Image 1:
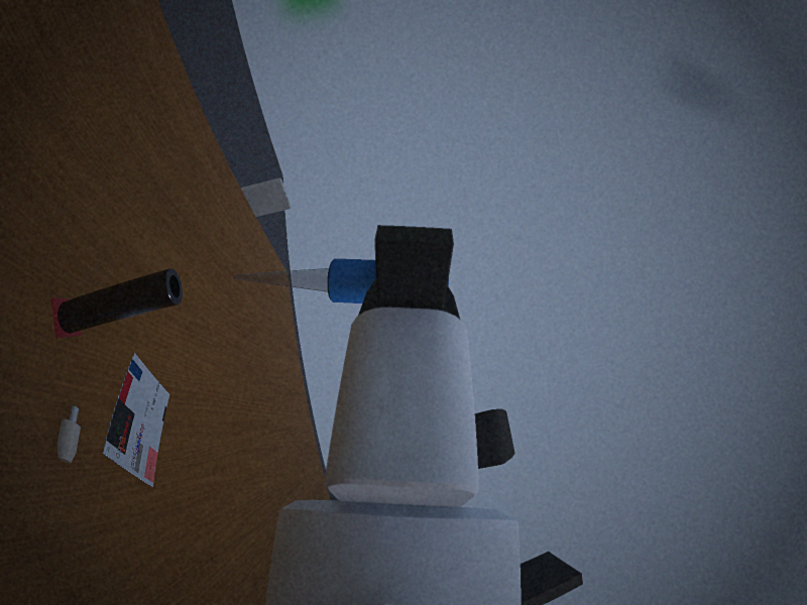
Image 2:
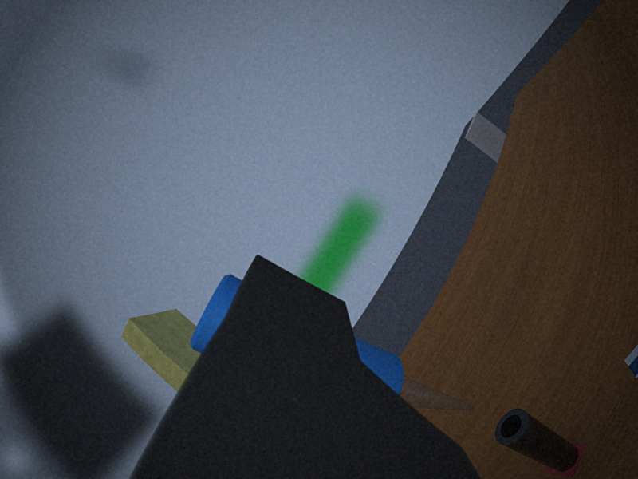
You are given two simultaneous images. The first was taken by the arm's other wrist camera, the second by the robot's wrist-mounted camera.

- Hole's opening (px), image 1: (174, 286)
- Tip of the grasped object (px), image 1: (234, 276)
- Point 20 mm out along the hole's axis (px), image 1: (207, 278)
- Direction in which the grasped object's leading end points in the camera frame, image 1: [-1.00, -0.05, 0.01]
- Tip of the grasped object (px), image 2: (471, 407)
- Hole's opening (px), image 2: (510, 426)
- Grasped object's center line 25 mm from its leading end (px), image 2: (436, 400)
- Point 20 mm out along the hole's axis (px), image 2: (489, 413)
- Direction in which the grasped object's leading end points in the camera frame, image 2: [0.84, 0.50, 0.20]
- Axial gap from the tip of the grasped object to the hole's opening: 35.2 mm
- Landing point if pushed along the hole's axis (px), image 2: (512, 432)
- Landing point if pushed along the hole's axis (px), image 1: (173, 291)
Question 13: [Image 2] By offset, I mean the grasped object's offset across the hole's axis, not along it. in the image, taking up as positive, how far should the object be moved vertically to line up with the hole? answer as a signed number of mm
+2.0 mm
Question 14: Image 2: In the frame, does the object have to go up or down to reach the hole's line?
It has to go up in the frame.
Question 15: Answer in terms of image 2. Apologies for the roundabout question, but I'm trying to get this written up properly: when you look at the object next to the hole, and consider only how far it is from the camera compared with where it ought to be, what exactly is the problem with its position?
It's too close to the camera
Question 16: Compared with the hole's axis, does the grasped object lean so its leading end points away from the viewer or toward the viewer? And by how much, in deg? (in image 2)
18° away
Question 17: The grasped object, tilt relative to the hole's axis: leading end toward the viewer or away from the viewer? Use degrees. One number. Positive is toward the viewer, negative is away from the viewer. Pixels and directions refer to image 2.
-18
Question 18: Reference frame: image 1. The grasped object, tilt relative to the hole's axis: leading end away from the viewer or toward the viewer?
Away
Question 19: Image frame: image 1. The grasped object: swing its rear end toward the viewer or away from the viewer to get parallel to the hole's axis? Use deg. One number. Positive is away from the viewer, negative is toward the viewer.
17
